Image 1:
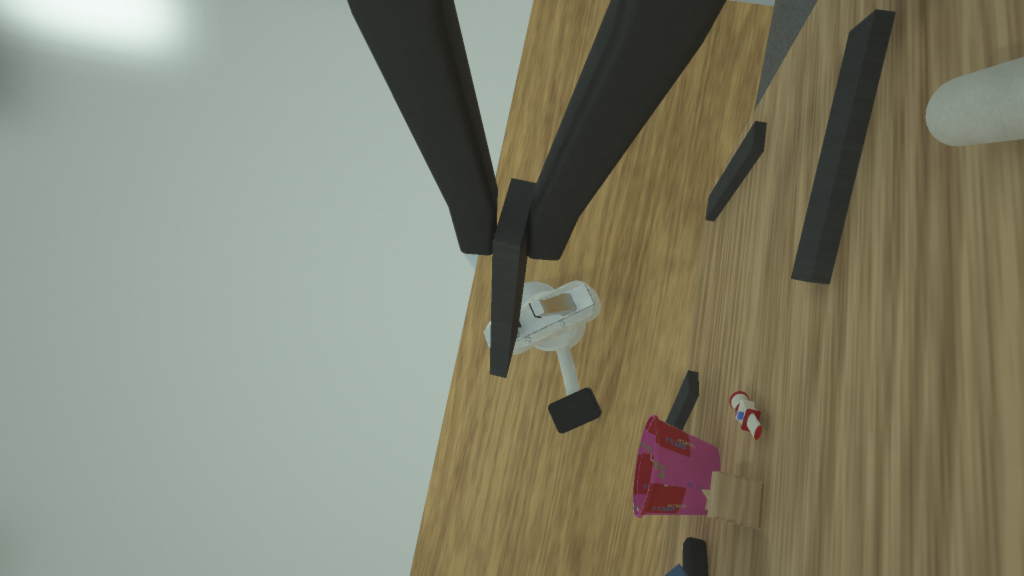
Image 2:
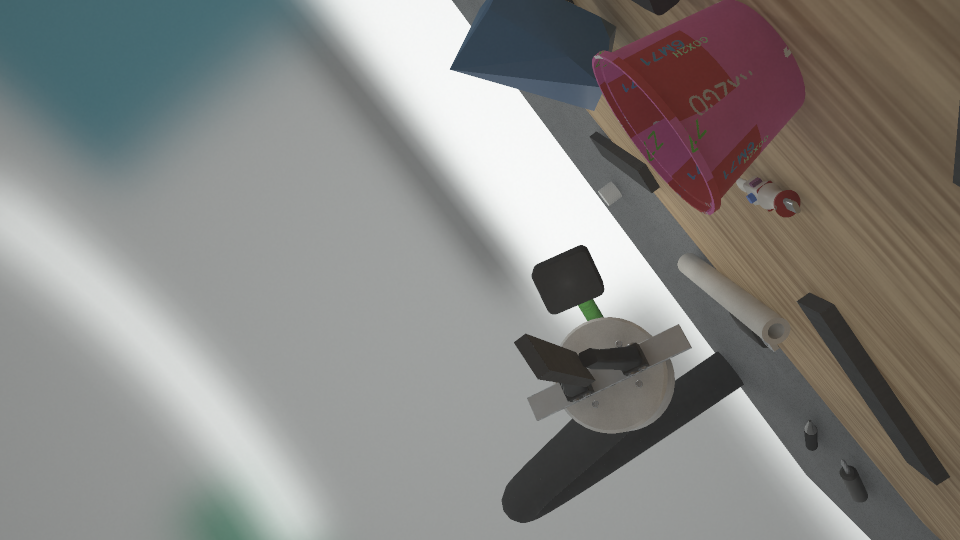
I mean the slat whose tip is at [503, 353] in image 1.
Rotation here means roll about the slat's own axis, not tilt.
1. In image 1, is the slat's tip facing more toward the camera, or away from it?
Away
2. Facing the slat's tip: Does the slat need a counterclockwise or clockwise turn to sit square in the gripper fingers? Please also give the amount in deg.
Clockwise, 9°
